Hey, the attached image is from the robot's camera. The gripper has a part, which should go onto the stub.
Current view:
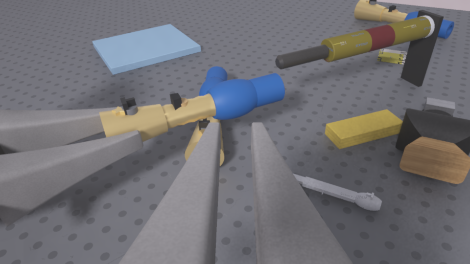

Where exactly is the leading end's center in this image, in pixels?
(277, 86)

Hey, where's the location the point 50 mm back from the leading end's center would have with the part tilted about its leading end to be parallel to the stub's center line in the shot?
(210, 105)

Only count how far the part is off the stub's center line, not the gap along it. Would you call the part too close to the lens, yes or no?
Yes

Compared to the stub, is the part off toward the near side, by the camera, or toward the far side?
Toward the near side, 7 mm.

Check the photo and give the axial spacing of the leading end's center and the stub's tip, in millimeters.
8 mm

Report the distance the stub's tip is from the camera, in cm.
25.0 cm

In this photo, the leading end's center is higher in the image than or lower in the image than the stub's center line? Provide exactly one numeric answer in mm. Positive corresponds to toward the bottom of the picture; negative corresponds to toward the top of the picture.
16

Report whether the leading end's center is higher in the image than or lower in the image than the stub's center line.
lower

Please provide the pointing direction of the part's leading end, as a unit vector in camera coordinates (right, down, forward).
[0.91, -0.28, 0.32]

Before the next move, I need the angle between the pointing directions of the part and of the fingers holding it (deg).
0 deg

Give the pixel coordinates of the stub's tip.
(277, 62)

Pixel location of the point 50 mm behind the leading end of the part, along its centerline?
(210, 105)

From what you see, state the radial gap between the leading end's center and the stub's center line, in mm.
18 mm
